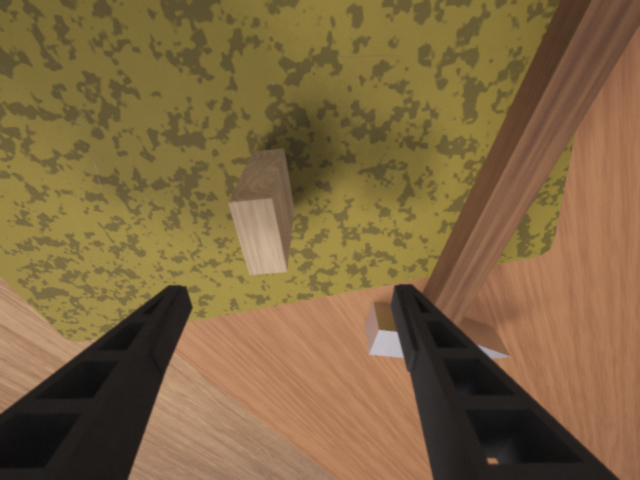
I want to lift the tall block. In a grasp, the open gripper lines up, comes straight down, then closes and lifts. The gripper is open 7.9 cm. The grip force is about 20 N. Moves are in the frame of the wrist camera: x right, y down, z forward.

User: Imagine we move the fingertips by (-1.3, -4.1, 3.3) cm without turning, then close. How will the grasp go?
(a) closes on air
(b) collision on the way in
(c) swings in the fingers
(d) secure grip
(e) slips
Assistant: d
